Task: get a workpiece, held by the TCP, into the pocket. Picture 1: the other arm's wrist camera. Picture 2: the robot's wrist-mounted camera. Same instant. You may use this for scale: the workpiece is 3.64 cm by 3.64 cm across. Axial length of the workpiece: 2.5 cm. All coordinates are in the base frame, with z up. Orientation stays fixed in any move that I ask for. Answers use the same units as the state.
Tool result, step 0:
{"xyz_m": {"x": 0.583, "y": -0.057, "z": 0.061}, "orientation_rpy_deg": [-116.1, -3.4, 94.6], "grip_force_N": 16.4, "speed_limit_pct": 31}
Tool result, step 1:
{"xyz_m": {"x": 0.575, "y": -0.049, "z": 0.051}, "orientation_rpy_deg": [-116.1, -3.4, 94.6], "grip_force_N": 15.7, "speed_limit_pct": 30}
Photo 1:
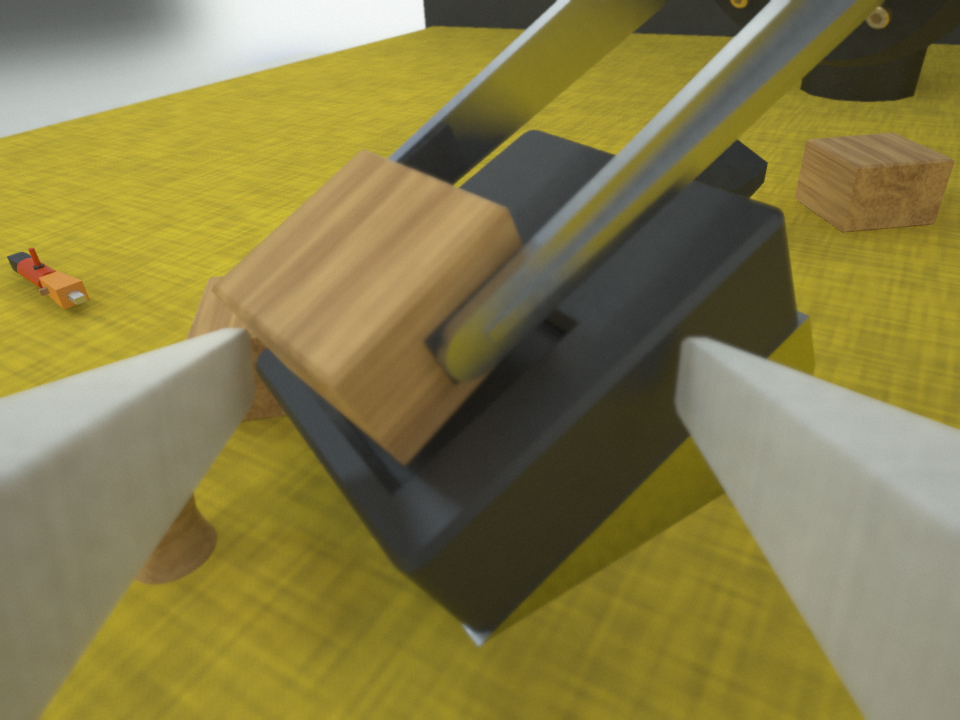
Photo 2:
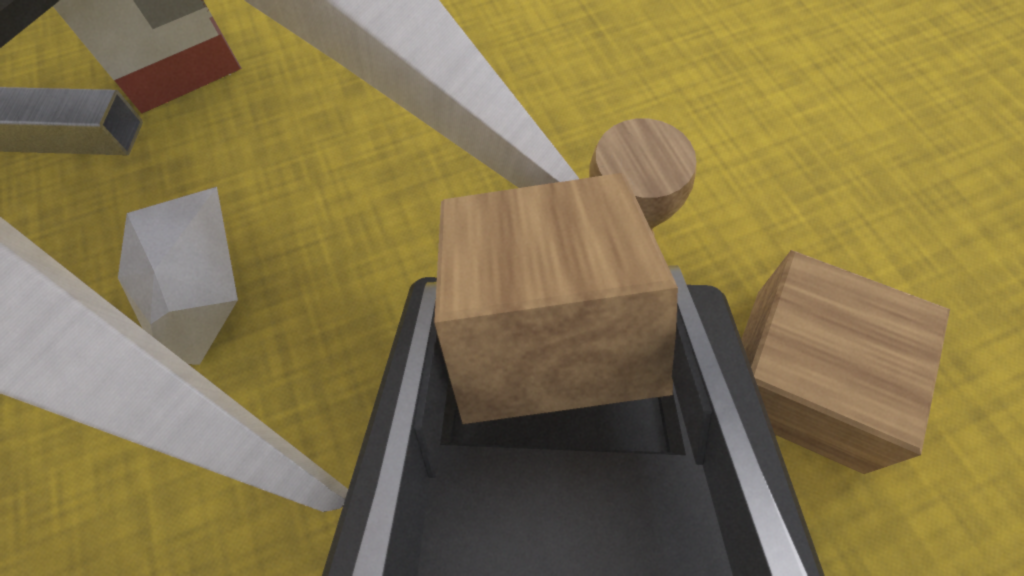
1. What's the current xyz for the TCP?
{"x": 0.575, "y": -0.049, "z": 0.051}
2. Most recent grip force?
15.7 N
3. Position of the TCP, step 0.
{"x": 0.583, "y": -0.057, "z": 0.061}
